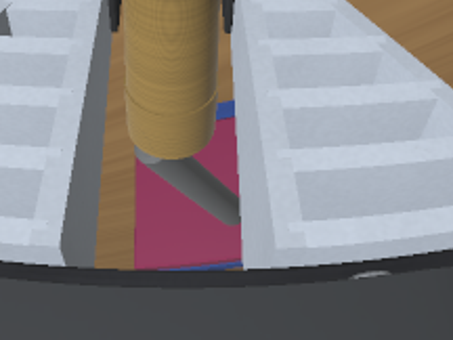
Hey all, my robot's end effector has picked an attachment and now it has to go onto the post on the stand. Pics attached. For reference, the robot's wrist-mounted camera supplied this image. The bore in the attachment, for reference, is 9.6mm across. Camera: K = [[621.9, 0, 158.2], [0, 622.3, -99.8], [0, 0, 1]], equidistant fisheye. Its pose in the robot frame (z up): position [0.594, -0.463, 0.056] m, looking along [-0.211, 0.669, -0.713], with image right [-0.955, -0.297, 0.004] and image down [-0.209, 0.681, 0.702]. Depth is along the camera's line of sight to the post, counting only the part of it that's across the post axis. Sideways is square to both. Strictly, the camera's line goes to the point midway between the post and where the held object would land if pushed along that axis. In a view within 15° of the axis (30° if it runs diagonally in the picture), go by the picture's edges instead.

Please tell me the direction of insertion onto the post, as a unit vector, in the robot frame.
[-0.66, 0.76, 0.00]
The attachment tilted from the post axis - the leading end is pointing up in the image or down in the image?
down
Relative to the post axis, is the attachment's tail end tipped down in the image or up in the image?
up
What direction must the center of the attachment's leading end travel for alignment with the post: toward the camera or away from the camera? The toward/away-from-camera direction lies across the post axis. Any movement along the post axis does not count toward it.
away
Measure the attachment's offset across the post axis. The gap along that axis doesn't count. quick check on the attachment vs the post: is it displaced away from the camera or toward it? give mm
toward the camera, 5.4 mm
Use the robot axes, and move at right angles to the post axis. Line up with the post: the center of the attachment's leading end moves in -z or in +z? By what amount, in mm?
+z, 0.5 mm
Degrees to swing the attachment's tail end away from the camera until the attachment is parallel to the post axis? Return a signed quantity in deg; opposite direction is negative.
7
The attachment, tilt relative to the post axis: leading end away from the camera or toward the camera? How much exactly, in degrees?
away, 7 degrees
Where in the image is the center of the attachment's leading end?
[171, 124]
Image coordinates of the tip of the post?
[150, 143]
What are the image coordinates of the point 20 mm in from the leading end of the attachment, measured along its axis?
[171, 65]
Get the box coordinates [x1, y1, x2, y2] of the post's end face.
[137, 130, 163, 157]
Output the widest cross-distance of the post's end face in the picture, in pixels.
29 px
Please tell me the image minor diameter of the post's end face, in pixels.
24 px
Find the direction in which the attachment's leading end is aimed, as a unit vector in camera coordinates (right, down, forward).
[0.01, 0.84, 0.55]
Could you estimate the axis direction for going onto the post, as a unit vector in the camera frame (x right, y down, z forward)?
[0.40, 0.65, 0.64]
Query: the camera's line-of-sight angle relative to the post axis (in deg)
33 degrees
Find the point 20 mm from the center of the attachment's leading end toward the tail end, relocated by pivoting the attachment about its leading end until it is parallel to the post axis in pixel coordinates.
[132, 85]
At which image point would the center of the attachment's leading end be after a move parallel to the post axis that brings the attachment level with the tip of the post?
[183, 136]
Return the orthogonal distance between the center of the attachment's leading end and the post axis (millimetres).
8.6 mm
